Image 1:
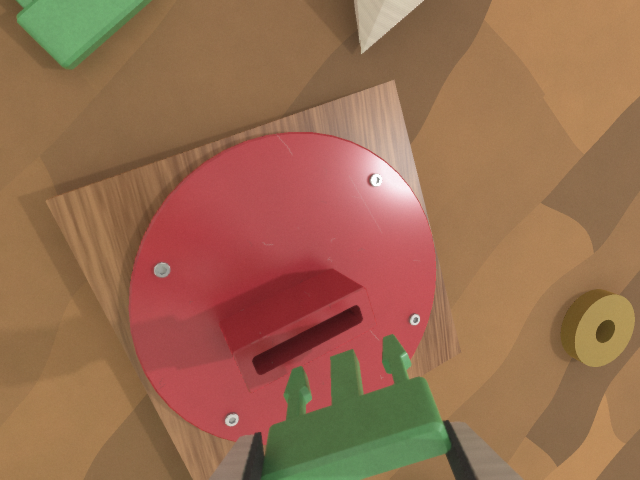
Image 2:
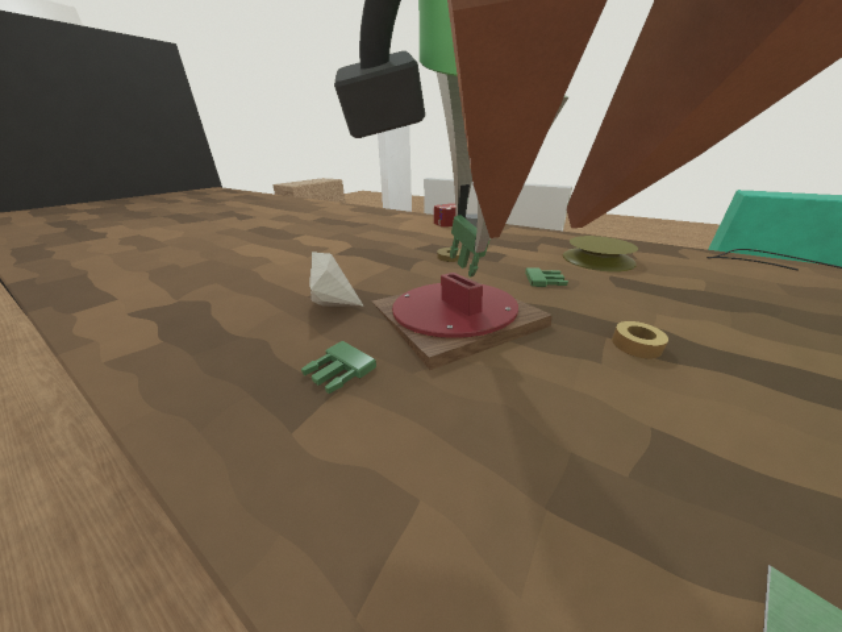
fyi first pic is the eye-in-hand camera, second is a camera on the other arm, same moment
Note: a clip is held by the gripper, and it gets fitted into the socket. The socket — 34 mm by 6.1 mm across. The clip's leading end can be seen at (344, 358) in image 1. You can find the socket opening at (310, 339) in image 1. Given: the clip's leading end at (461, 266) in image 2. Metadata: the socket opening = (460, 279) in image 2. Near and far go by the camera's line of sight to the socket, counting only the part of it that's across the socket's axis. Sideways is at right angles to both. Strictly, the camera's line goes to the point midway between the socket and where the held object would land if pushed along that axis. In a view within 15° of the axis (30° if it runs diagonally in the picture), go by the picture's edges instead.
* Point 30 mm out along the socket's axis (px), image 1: (360, 393)
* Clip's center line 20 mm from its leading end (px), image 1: (348, 409)
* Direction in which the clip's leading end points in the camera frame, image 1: [0.02, -0.29, 0.96]
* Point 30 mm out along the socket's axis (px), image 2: (460, 243)
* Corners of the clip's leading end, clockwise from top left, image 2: (449, 256), (453, 255), (474, 275), (470, 277)
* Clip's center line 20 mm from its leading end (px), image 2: (466, 245)
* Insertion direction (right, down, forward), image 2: [0.06, 0.90, 0.44]
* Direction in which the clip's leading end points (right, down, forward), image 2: [-0.11, 0.67, 0.74]
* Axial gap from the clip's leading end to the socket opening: 9.8 mm
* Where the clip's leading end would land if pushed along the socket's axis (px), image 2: (461, 277)
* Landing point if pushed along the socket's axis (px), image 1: (329, 343)
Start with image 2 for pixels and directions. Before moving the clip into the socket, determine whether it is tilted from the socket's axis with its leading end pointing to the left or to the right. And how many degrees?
12° left
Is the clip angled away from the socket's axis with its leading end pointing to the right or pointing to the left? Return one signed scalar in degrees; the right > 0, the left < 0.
-12
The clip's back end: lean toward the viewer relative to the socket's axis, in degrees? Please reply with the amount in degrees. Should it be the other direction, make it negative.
+21
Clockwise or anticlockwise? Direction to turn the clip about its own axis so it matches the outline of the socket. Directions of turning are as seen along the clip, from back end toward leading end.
Clockwise
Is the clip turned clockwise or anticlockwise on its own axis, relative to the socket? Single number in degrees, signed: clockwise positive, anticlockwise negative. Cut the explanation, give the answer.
-4
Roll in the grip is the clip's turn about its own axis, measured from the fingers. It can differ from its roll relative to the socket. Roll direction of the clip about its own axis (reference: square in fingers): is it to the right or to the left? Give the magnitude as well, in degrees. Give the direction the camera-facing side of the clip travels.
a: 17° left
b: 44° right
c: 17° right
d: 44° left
c
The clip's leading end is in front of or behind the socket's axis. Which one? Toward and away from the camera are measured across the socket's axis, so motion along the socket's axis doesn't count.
Behind
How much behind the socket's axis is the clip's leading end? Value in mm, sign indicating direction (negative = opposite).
+6.5
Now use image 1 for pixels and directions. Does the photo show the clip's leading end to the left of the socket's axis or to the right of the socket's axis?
Right
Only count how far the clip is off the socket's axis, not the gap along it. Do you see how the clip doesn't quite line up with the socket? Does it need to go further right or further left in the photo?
It needs to go further left.
